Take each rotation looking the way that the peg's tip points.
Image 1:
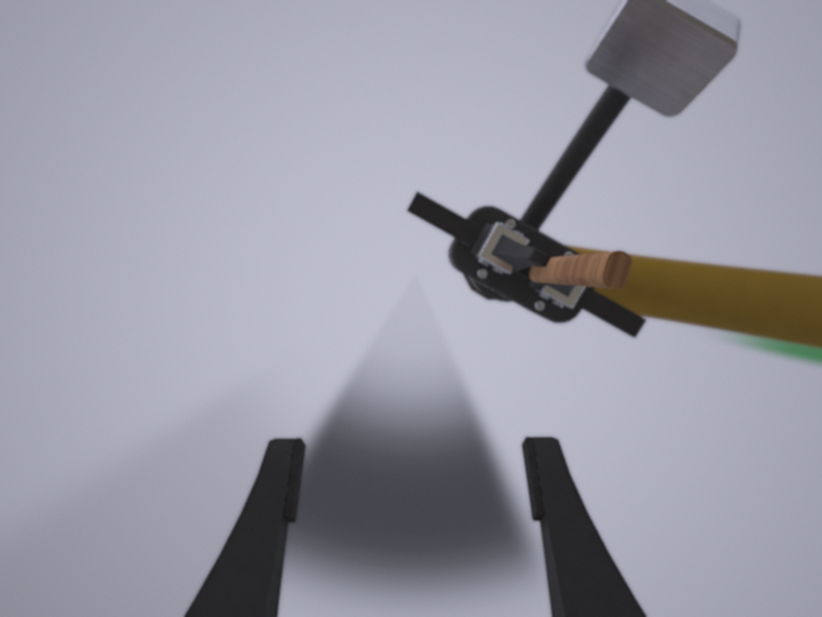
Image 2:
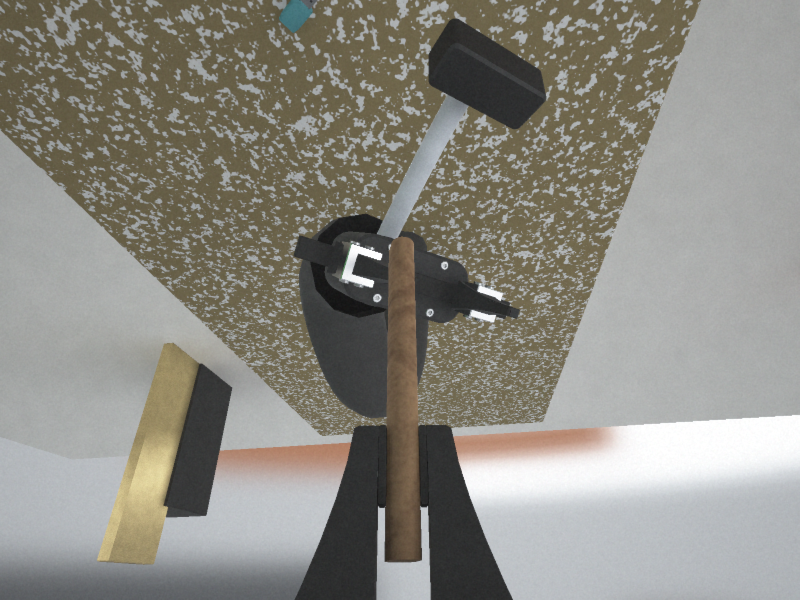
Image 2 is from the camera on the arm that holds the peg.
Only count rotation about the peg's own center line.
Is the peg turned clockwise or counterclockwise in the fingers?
clockwise
